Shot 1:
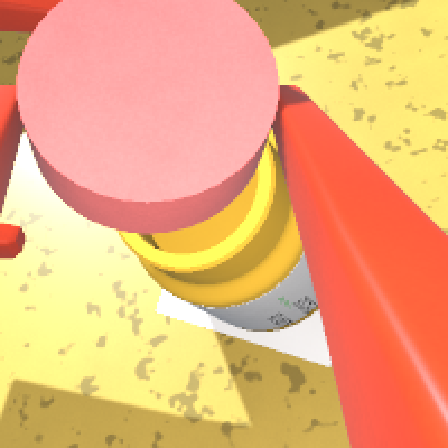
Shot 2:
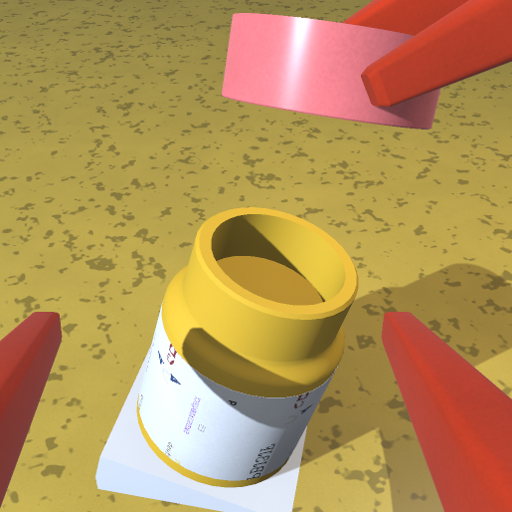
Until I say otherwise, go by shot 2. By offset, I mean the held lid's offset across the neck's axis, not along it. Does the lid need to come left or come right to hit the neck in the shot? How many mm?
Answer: Right, 2.1 mm
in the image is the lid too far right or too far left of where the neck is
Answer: too far left
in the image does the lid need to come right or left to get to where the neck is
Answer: right
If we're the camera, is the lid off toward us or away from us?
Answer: away from us
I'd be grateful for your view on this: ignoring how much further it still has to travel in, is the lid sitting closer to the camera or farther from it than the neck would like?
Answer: farther
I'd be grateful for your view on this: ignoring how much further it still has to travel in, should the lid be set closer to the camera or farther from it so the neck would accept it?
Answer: closer
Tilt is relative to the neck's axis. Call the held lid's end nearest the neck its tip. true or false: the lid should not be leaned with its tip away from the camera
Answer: false
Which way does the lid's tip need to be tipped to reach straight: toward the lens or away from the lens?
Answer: Away from the lens, by 21°.
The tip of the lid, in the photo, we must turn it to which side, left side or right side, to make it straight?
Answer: left
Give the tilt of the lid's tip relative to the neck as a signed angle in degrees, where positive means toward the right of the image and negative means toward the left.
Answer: +11°
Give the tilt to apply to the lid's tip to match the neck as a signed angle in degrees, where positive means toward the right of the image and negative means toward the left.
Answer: -11°
